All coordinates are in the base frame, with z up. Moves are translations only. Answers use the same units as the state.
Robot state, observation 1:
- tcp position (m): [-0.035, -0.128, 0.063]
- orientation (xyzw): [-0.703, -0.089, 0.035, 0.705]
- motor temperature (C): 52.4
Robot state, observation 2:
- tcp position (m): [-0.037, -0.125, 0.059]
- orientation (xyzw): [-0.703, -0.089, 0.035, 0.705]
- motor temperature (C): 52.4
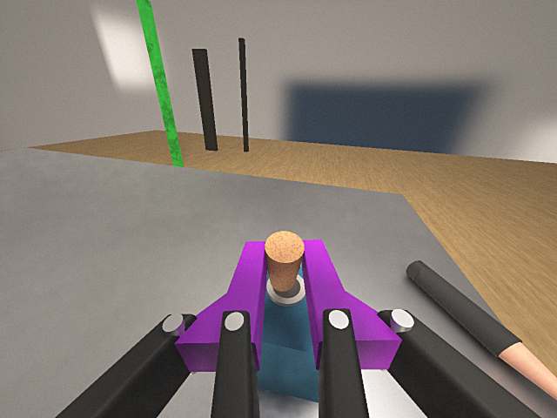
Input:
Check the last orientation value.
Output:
[-0.703, -0.089, 0.035, 0.705]
